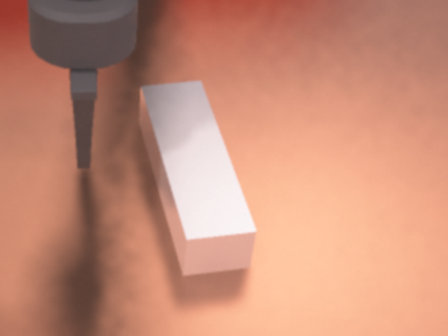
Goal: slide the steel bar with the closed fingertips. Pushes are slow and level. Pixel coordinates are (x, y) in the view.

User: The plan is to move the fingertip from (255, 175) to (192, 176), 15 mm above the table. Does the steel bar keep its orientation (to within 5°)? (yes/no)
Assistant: no
